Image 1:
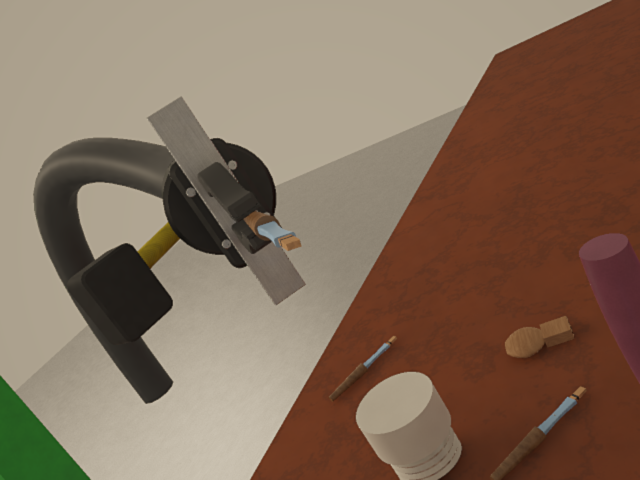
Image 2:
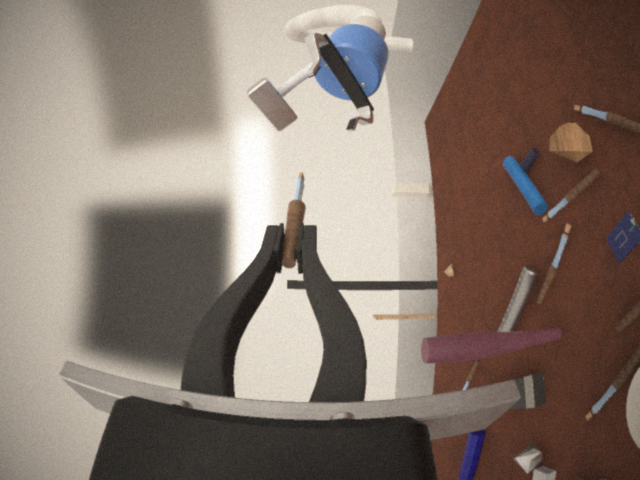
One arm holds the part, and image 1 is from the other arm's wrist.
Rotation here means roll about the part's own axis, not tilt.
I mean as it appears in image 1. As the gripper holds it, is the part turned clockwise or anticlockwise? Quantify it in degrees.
16° clockwise
